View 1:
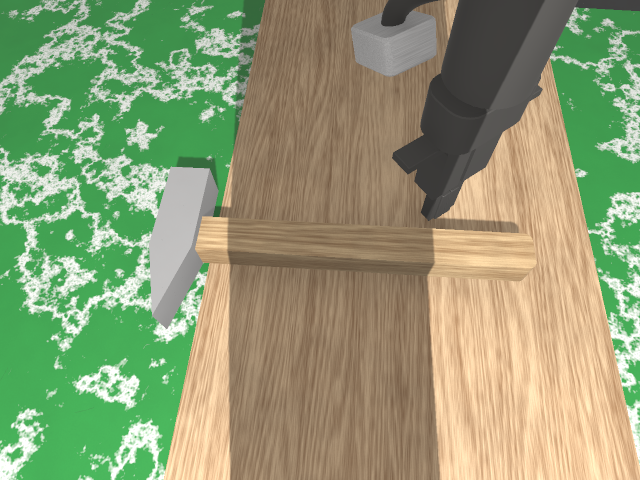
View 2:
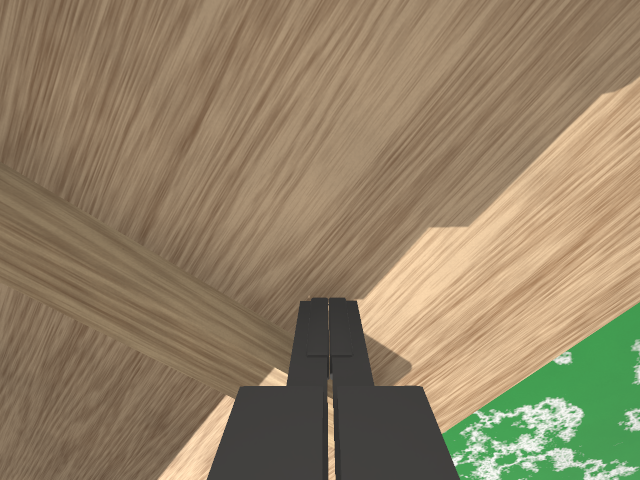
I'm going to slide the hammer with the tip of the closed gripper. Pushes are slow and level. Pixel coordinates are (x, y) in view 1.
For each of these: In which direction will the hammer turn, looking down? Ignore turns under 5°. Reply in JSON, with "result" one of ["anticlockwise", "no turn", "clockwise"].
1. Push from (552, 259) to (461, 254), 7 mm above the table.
{"result": "no turn"}
